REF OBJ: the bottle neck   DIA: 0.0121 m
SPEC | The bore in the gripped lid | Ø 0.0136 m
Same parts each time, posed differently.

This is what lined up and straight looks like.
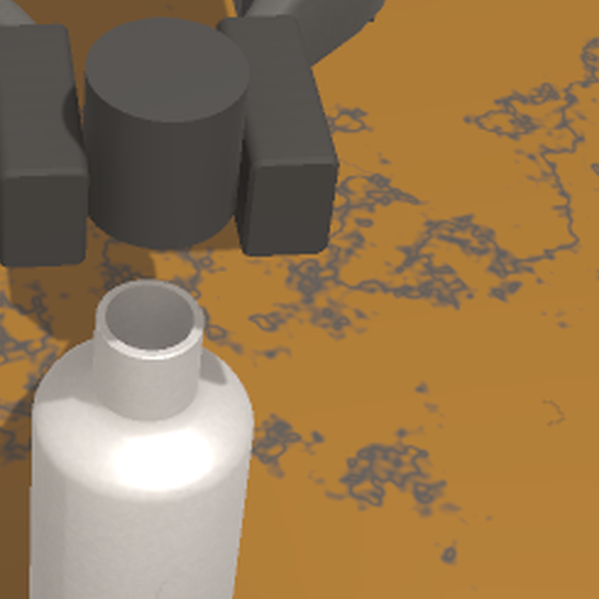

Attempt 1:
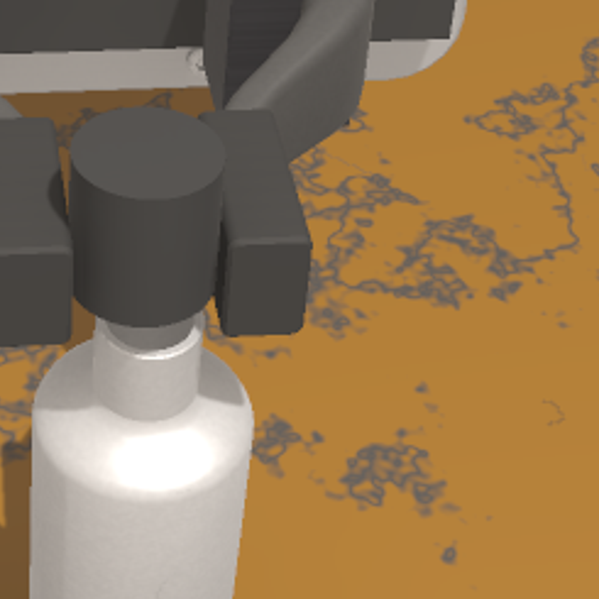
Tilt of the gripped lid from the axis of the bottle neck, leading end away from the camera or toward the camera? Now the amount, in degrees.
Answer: Toward, 5 degrees

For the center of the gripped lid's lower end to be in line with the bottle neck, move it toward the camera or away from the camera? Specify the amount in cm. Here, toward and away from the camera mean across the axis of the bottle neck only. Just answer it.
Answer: Toward, 0.08 cm
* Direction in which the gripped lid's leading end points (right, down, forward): [-0.01, 0.83, 0.56]

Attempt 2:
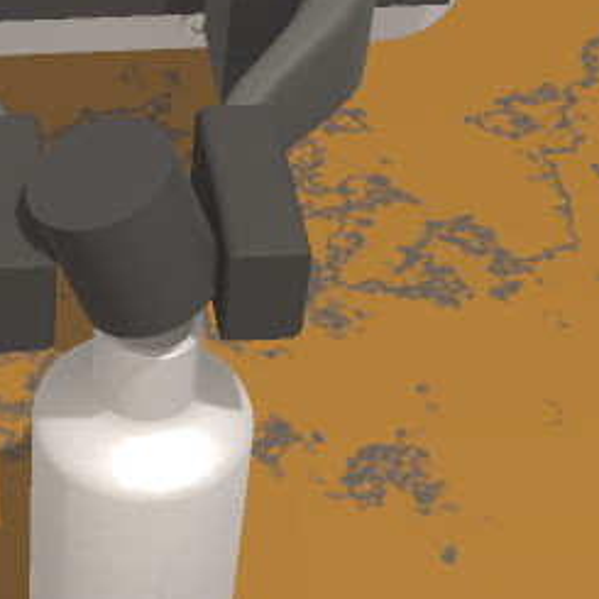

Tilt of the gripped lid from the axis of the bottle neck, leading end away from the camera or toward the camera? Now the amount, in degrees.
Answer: Away, 2 degrees

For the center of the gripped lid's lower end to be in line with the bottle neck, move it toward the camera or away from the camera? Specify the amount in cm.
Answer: Away, 0.02 cm
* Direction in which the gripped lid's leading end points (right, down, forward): [0.35, 0.72, 0.60]
